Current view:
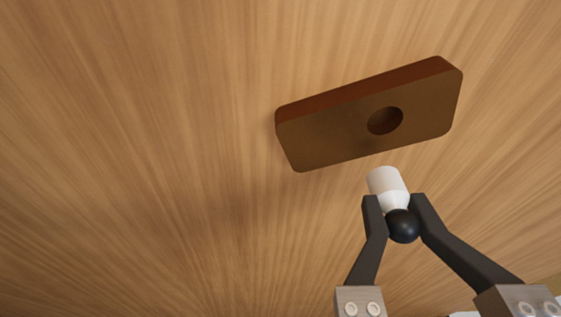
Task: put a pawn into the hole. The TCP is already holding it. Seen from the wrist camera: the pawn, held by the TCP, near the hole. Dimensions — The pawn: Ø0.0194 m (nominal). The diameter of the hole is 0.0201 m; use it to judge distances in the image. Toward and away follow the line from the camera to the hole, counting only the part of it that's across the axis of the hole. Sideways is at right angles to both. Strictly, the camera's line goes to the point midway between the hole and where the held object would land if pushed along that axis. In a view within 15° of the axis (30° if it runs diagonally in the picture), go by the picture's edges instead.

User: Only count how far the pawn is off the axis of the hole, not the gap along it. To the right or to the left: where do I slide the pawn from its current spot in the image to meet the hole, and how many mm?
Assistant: To the right, 15.5 mm

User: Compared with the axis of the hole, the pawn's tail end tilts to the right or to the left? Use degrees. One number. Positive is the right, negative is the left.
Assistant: -3

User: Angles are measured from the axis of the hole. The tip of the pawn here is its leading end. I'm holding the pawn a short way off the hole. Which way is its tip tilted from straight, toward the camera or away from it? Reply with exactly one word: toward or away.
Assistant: away

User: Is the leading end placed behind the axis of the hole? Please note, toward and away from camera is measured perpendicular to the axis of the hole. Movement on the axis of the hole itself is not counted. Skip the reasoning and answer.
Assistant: Yes

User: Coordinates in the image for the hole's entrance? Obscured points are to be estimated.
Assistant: [384, 121]

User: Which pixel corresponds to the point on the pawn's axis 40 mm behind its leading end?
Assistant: [405, 237]

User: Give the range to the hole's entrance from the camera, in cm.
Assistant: 14.6 cm

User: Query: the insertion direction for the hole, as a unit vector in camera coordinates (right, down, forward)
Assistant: [-0.05, -0.71, 0.71]

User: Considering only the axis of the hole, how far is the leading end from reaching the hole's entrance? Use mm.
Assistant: 15.9 mm

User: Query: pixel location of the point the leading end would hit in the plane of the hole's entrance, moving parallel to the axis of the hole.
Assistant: [373, 158]
